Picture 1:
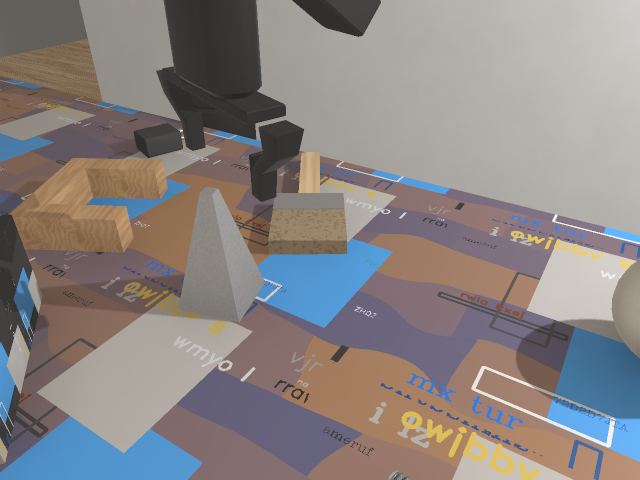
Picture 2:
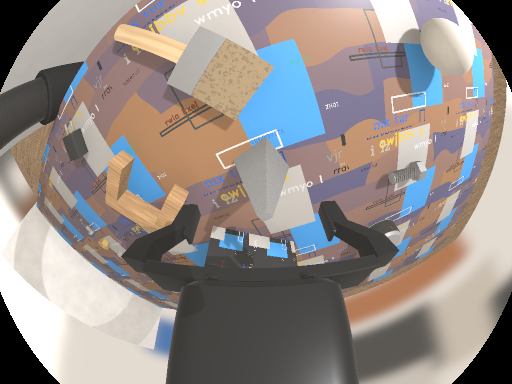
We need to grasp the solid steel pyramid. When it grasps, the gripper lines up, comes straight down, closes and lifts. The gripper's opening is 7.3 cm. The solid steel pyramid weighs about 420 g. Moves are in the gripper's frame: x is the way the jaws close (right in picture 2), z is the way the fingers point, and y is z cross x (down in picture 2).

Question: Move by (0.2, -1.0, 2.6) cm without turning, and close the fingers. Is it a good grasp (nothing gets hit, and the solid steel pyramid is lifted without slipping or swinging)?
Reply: No

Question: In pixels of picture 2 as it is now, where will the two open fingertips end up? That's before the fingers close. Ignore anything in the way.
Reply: (208, 173) and (313, 171)

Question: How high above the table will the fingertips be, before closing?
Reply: 5.9 cm

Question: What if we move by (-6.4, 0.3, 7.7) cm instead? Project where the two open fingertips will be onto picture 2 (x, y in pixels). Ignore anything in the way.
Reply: (164, 162) and (230, 158)

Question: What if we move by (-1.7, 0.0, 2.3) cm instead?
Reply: (186, 188) and (287, 185)

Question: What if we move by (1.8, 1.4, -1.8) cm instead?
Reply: (227, 249) and (347, 242)

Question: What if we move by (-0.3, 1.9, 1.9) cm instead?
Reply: (207, 211) and (303, 209)

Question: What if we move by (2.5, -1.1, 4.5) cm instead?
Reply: (243, 158) and (333, 158)

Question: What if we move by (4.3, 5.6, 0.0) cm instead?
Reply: (267, 258) and (347, 250)

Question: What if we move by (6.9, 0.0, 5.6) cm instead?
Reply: (296, 163) and (365, 165)

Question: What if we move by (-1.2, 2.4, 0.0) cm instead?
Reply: (192, 233) and (295, 232)
